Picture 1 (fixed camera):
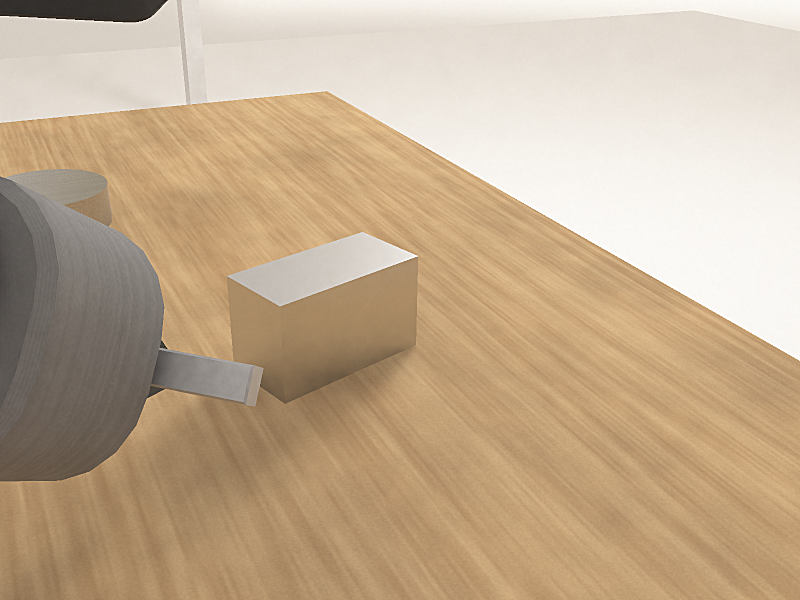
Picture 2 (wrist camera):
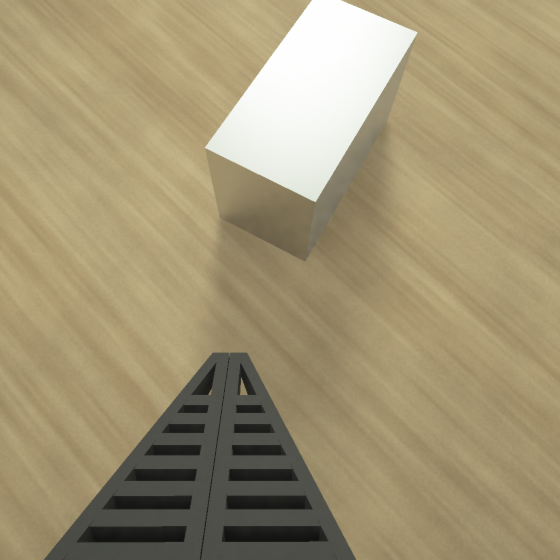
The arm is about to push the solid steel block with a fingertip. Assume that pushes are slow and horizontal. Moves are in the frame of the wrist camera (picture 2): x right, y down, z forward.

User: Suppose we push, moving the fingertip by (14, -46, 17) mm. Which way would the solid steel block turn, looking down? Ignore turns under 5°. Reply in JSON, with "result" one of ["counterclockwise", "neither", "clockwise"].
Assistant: {"result": "neither"}

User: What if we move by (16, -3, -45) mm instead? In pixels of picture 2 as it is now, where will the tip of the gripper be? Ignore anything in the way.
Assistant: (305, 386)

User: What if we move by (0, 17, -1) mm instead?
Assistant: (230, 427)
